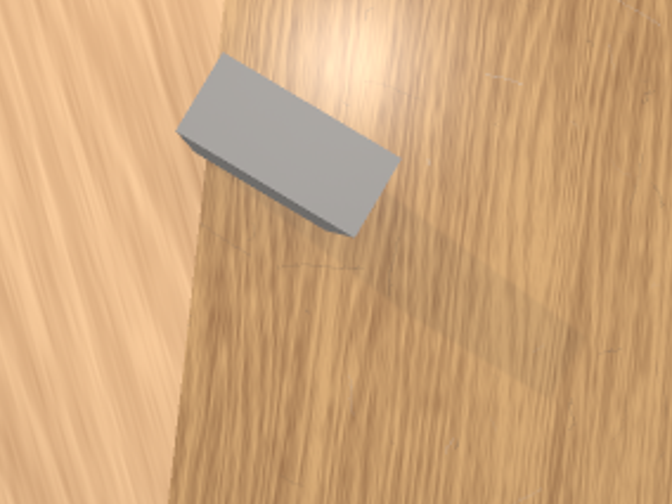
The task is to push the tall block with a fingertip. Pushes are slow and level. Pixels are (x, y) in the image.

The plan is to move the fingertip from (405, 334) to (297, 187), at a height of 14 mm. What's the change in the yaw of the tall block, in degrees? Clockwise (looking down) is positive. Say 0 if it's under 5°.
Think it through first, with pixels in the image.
In the image, it goes mostly up.
The center of mass is at (281, 154). Projected to the push's height, it's at (278, 160).
The push's line passes through the center of mass.
Pushing up, through the center of mass, slides it with almost no turn.
Answer: 0
